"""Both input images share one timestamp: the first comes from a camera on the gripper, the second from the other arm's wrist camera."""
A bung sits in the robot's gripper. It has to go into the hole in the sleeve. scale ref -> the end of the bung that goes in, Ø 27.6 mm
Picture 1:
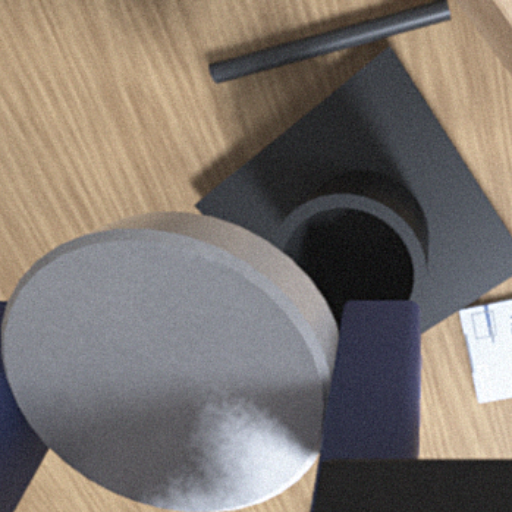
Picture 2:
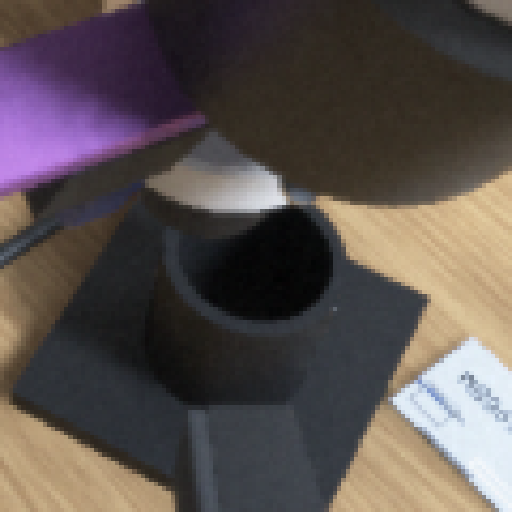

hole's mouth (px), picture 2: (255, 254)
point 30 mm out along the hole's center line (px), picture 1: (320, 333)
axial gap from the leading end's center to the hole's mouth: 26.4 mm
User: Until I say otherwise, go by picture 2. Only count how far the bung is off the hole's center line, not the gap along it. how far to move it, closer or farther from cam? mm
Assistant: farther, 6.5 mm
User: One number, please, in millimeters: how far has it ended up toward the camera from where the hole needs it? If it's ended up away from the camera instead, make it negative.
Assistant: +6.5 mm
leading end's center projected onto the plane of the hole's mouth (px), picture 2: (182, 265)
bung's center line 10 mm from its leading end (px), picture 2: (213, 141)
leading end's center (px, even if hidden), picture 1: (243, 305)
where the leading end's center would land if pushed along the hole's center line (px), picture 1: (283, 259)
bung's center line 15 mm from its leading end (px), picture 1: (209, 345)
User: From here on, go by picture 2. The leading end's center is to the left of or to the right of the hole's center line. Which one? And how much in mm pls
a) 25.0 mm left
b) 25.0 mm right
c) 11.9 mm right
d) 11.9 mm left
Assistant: d
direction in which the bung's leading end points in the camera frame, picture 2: [-0.03, 0.56, 0.83]
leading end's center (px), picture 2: (204, 178)
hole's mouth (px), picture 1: (347, 275)
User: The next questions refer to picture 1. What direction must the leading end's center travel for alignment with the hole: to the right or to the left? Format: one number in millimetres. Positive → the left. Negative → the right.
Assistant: -13.1
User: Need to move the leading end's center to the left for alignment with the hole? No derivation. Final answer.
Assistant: no
